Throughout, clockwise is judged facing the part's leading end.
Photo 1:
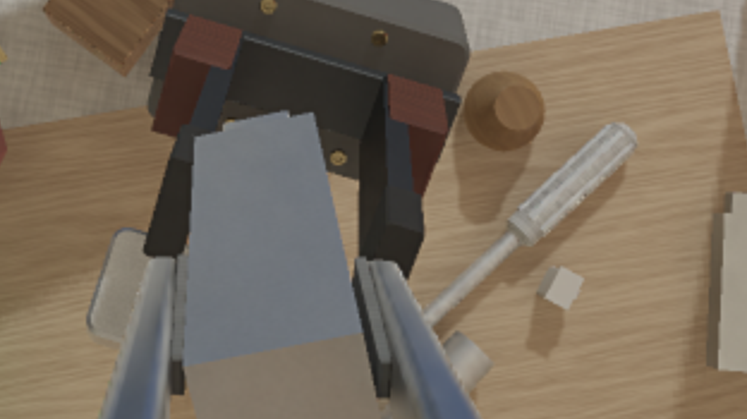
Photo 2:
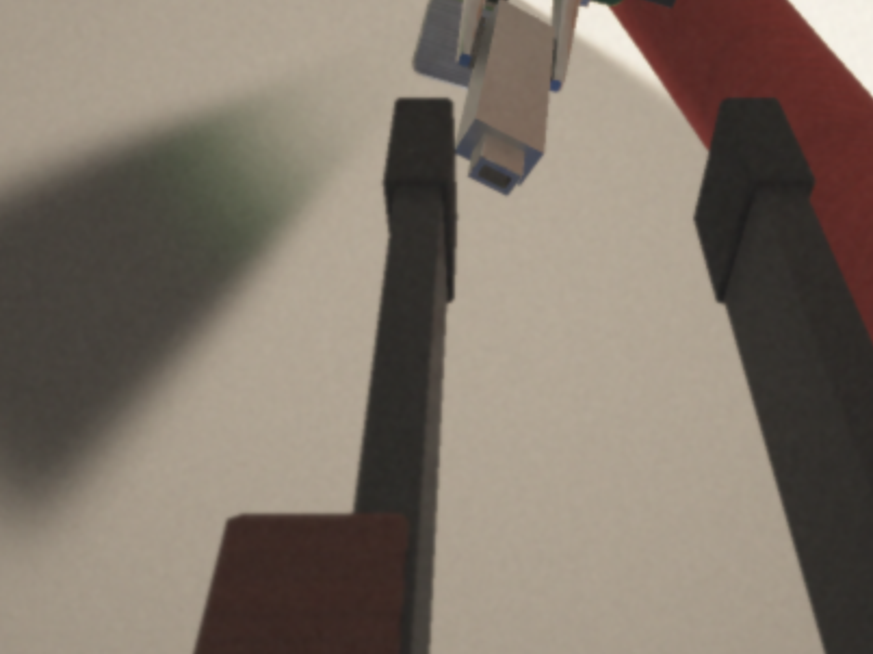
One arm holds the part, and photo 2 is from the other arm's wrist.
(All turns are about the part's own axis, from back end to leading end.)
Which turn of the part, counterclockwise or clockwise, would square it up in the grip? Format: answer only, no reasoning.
counterclockwise
